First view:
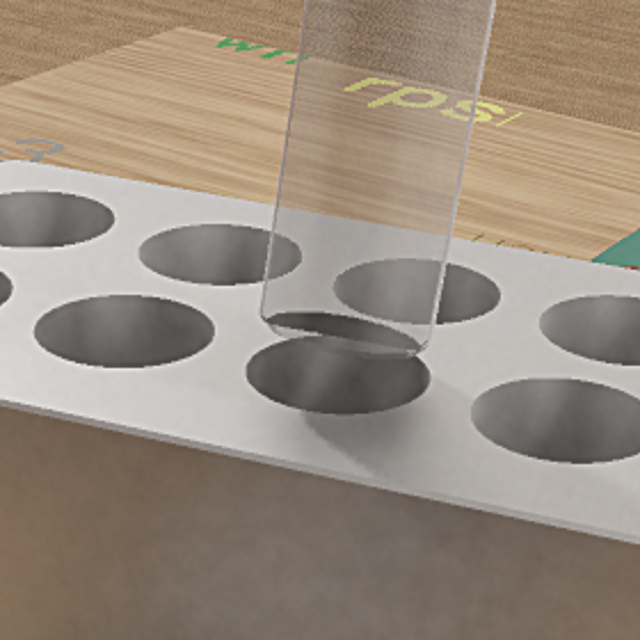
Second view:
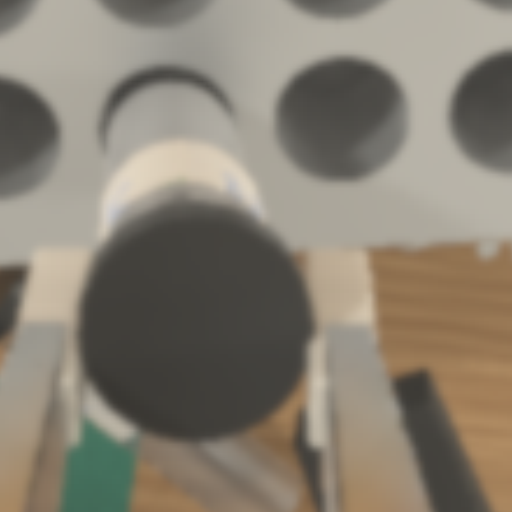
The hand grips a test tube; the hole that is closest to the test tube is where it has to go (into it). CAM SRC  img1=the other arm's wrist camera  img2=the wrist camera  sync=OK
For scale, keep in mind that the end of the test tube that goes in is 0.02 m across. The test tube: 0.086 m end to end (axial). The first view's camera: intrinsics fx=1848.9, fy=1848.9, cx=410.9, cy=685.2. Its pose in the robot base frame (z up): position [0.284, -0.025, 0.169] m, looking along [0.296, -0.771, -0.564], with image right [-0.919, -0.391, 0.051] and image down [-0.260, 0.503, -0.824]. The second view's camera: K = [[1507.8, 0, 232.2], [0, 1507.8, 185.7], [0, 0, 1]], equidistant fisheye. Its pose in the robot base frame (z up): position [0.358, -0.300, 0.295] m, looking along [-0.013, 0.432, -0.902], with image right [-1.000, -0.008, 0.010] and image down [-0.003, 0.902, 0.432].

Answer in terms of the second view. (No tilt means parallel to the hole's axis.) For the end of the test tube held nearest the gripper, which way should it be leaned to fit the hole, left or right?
left
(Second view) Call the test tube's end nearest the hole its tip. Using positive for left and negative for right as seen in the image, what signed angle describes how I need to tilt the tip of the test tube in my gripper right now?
-2.4°
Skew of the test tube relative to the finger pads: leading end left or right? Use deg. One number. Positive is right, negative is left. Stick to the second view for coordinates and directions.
-4.6
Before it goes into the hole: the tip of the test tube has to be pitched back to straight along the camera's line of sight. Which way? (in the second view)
Toward the lens
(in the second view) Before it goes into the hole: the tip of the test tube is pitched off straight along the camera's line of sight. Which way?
Away from the lens
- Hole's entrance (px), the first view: (338, 373)
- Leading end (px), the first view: (344, 334)
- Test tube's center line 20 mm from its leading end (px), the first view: (374, 158)
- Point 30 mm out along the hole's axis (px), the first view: (346, 116)
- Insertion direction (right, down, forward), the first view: [-0.05, 0.82, 0.56]
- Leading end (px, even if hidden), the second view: (171, 145)
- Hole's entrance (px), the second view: (167, 129)
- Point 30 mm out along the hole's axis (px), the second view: (160, 214)
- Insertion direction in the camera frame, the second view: [-0.01, -0.43, 0.90]
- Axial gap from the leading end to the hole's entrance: 5 mm
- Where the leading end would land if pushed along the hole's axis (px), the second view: (172, 131)
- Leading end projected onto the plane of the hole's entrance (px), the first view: (342, 375)
